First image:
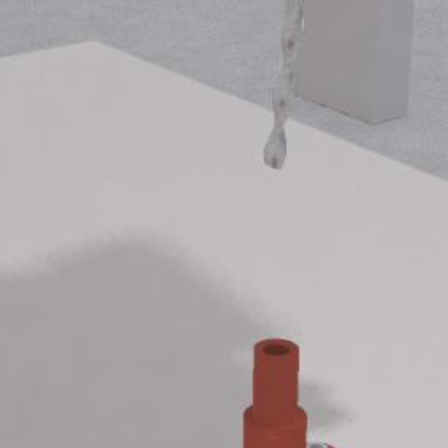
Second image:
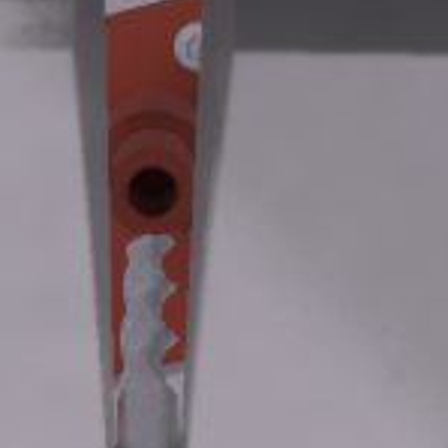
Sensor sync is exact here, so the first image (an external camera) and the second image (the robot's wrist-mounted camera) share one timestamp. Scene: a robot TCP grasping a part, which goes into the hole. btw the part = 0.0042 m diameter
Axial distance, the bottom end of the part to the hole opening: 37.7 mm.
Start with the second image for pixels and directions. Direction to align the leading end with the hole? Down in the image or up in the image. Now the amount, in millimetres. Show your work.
Leading end at (150, 245), hole at (152, 192)
Gap along the axis ≈ 37.7 mm
Pushed straight in, it lands at (152, 178)
Its miss has a component of 13.9 px up in the image
Scale that way ≈ 9.87 px/mm
Offset = 13.9 / 9.87 = 1.4 mm
Final answer: 1.4 mm down

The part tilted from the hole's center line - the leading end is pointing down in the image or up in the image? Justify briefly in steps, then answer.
Leading end at (150, 245)
30 mm back along its center line: (148, 394)
If it were straight, that would be at (147, 327)
The difference has a component of 68.6 px down in the image
At about 14.56 px/mm, that's 68.6 / 14.56 = 4.7 mm
Its tail end leans asin(4.7 / 30) = 9° that way, so its leading end points up in the image
Final answer: up
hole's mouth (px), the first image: (276, 348)
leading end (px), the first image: (272, 166)
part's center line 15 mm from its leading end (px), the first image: (285, 84)
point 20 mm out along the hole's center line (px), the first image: (277, 255)
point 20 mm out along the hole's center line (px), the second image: (151, 225)
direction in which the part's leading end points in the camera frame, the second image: [0.01, -0.51, 0.86]
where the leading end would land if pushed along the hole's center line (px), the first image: (270, 350)
